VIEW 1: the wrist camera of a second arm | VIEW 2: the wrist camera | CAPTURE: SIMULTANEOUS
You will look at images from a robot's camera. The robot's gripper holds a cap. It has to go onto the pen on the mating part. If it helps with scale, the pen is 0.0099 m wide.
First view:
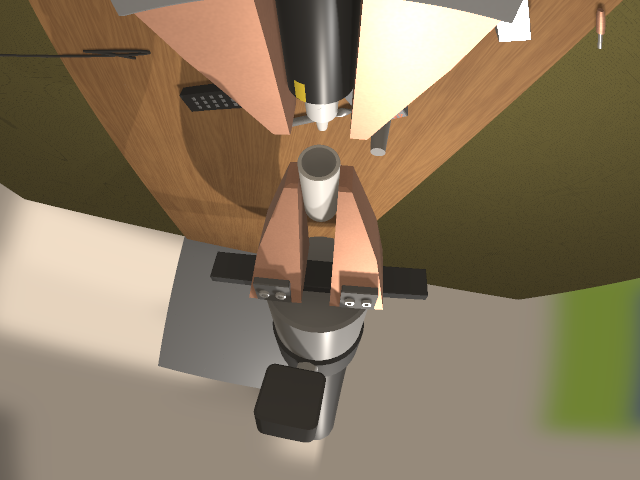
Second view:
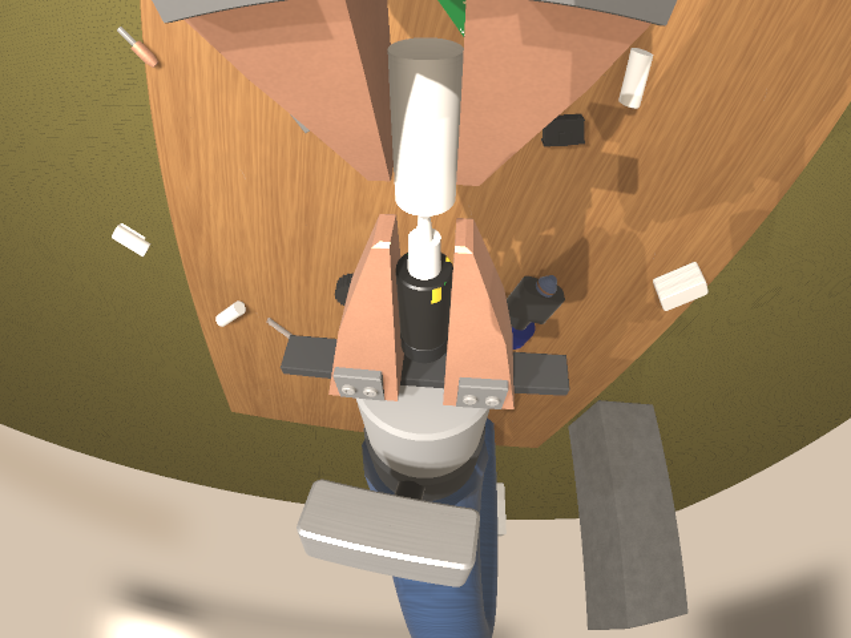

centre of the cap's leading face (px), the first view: x=318, y=161
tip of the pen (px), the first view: x=322, y=127
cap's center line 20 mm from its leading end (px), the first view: x=320, y=189
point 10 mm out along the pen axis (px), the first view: x=322, y=145
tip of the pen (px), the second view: x=424, y=215
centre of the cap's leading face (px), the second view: x=425, y=197
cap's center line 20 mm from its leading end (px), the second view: x=425, y=123
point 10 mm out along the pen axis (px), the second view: x=424, y=184
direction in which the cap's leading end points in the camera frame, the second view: [0.00, 0.59, 0.81]
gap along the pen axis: 10.7 mm
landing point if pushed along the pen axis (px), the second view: x=425, y=231
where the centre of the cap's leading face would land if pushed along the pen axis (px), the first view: x=317, y=143

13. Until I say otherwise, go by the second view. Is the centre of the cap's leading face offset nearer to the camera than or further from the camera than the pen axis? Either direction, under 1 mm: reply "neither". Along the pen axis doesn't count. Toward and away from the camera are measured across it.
nearer

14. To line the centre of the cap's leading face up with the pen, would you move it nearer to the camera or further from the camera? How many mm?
6.2 mm further

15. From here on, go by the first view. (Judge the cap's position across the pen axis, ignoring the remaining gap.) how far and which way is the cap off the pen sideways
1.6 mm left

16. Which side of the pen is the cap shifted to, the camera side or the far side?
The camera side, 6.0 mm.
